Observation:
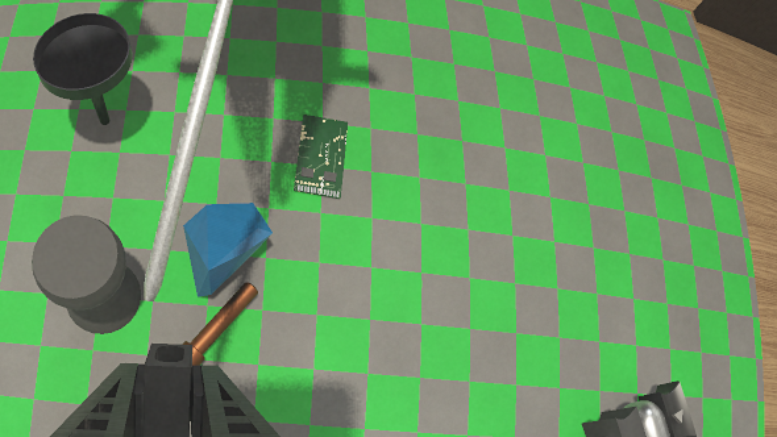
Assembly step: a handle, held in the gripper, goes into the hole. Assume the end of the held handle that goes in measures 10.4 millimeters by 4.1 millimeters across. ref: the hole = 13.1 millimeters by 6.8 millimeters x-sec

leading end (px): (149, 298)
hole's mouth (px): (169, 353)
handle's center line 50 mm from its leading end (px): (200, 94)
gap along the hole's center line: 12.0 mm

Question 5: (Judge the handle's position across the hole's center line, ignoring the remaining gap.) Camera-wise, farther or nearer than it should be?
Farther

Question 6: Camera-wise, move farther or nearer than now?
Nearer

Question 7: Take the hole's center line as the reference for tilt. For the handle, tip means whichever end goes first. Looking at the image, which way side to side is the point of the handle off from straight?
Left
